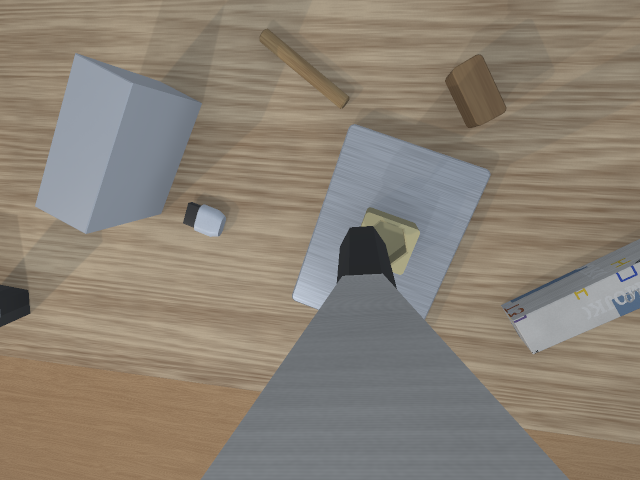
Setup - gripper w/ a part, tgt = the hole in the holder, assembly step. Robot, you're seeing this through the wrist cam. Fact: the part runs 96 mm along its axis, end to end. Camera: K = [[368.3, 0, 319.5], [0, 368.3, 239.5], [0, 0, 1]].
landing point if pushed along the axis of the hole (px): (363, 238)
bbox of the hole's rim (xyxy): [363, 222, 406, 265]
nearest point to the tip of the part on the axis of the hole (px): (385, 251)

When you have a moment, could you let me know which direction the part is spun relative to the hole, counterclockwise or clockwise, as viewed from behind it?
Counterclockwise

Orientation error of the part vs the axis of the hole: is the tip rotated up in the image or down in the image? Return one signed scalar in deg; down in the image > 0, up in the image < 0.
-6
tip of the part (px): (362, 245)

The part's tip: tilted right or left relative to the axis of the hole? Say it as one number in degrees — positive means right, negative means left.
-4

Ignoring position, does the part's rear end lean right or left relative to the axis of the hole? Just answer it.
right
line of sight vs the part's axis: 20 deg
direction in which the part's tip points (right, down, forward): [0.08, -0.33, 0.94]
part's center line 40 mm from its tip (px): (364, 273)

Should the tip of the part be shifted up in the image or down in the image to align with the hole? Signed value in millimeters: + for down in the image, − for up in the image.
3.2

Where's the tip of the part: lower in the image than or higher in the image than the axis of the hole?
higher
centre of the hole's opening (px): (384, 244)

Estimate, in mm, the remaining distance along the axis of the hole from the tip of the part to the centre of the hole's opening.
Unclear when looking along the axis: probably 7 to 32 mm. A side view would settle it.
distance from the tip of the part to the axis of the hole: 13.7 mm
